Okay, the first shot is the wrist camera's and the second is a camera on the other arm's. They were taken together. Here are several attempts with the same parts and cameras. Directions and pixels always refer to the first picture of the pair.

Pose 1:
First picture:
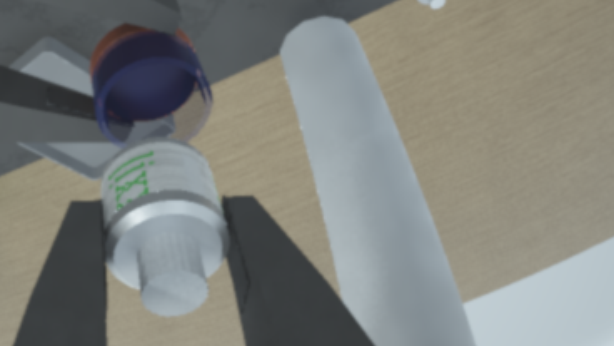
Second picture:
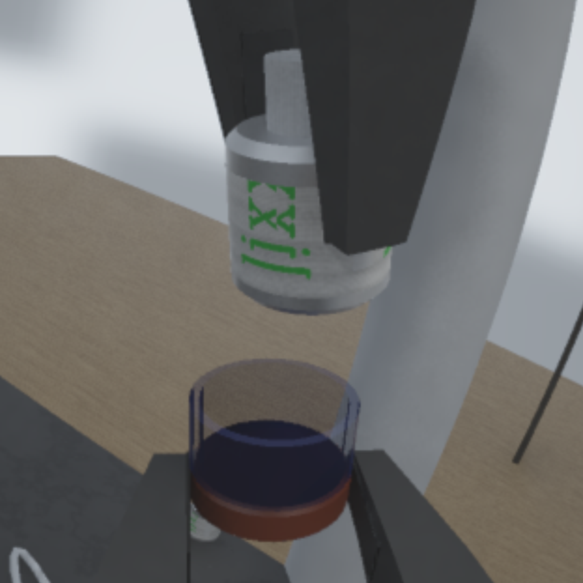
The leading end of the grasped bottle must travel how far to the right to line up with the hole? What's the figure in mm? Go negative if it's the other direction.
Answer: 4.6

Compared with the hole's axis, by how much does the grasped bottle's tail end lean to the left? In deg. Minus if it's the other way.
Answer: 2

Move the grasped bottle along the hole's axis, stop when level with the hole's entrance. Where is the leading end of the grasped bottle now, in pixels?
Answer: (141, 120)

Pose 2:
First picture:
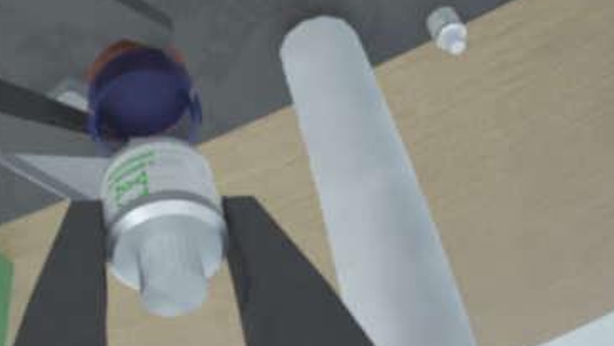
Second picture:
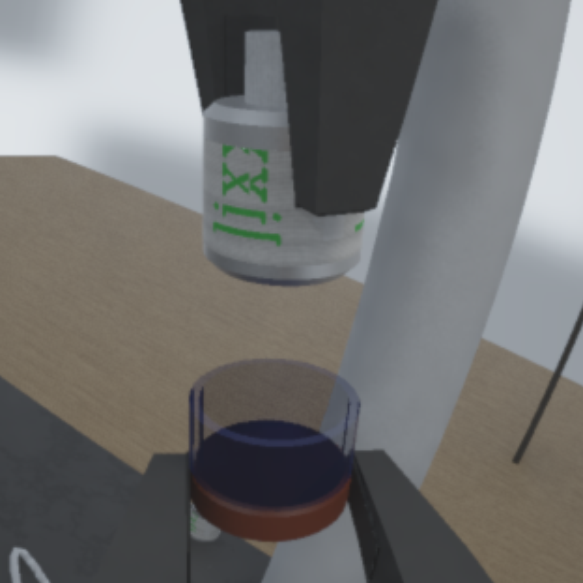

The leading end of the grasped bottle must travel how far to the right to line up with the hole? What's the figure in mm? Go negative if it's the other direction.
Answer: 0.0

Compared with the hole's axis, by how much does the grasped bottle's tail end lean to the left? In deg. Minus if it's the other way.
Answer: 0

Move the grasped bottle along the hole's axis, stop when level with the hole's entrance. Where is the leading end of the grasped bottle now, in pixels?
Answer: (145, 120)

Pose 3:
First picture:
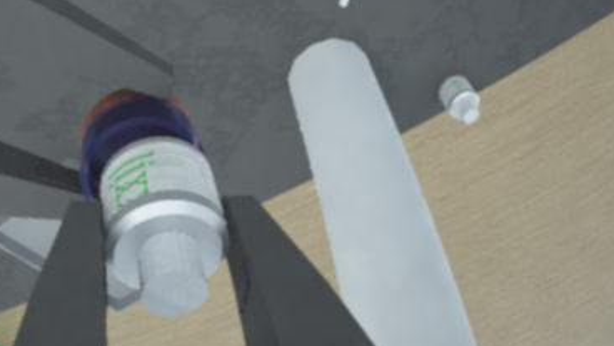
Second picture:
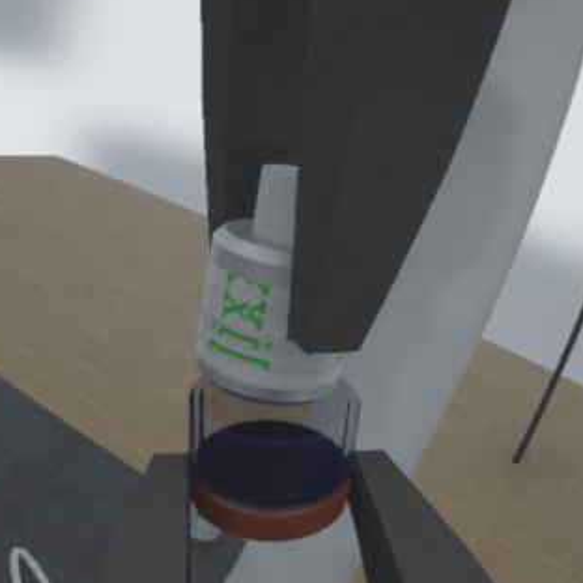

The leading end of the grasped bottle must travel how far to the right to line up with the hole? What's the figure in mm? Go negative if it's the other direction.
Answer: -2.7

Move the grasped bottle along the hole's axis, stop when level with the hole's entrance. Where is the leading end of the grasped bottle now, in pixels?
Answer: (154, 172)

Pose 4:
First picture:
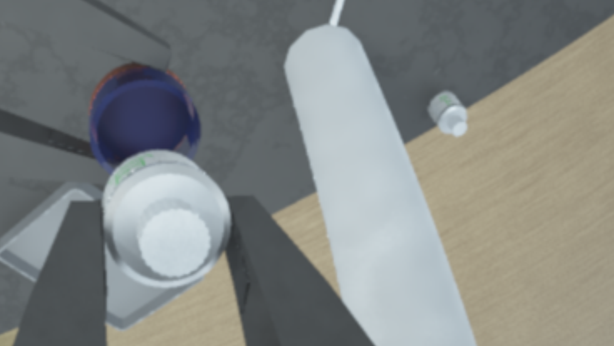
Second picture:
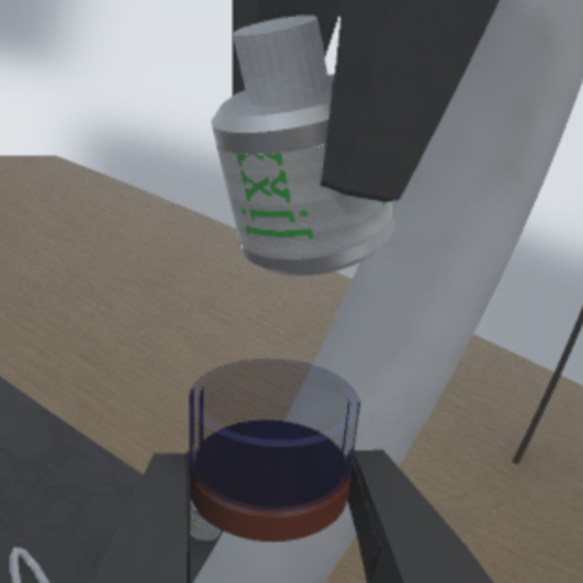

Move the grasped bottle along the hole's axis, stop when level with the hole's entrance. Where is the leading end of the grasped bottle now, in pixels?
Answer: (146, 157)

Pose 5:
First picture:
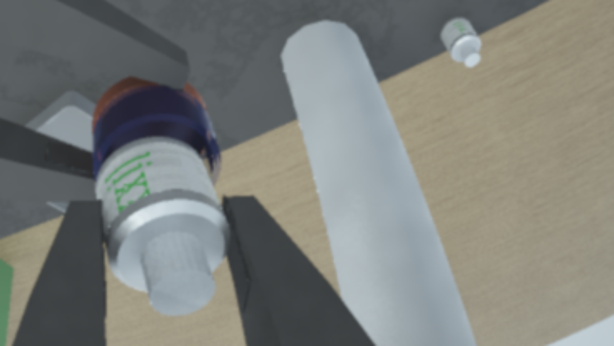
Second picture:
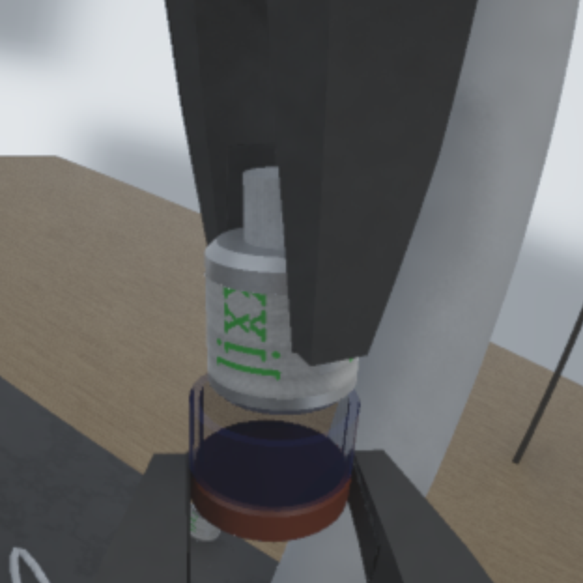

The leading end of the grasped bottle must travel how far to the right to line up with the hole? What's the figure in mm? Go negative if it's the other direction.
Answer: 2.6

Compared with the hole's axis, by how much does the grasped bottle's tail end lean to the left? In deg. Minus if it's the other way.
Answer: -4

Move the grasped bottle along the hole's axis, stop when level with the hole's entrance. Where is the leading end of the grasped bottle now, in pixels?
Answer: (148, 169)
